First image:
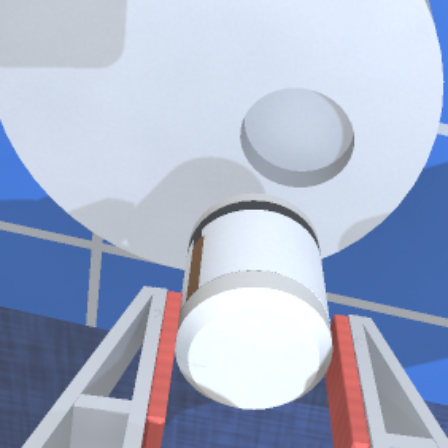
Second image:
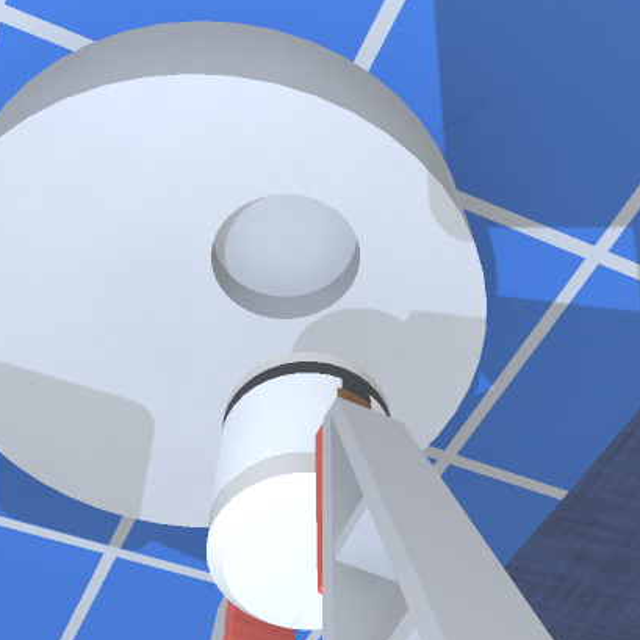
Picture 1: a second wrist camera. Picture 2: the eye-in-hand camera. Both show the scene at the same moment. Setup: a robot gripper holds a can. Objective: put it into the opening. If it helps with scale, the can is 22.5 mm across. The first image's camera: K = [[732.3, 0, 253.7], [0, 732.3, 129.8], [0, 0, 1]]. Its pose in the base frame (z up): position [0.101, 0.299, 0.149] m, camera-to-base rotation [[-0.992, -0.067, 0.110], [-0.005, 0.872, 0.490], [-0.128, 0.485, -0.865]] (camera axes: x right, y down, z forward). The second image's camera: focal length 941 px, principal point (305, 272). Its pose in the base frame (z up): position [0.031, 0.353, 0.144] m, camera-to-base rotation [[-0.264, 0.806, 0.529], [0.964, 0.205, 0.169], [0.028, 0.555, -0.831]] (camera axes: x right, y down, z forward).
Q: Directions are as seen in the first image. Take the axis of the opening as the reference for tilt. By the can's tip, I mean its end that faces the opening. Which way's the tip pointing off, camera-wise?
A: Away from the camera.
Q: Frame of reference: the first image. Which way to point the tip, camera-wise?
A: Toward the camera.
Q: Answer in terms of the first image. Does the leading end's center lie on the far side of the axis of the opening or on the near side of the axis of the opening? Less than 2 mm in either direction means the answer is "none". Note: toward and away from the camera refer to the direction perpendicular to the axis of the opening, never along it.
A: Far side
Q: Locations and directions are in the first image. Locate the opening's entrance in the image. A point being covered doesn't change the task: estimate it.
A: (296, 139)
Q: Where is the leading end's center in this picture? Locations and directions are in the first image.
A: (253, 242)
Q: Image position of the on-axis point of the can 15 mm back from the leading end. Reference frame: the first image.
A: (253, 297)
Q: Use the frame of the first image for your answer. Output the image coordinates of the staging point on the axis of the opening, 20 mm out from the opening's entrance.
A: (288, 193)
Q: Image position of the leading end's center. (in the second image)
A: (307, 415)
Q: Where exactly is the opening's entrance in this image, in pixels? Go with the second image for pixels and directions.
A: (285, 259)
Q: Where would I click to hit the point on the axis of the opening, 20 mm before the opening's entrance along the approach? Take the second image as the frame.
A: (287, 335)
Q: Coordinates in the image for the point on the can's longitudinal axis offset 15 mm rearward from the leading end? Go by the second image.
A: (307, 485)
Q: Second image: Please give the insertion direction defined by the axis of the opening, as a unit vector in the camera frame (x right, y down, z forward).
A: [-0.03, -0.55, 0.83]
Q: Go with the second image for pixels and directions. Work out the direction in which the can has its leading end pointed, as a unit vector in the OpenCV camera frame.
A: [0.00, -0.43, 0.90]
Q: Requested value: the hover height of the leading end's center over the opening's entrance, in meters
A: 0.0302
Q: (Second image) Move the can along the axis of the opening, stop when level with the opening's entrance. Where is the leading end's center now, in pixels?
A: (301, 289)
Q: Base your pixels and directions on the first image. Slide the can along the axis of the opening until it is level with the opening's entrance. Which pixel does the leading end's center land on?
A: (272, 154)
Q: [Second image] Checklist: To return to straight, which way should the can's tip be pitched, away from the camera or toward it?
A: The tip should be pitched 8° toward the camera.
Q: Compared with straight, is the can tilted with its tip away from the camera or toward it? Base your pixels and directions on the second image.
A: It's tilted with its tip away from the camera.
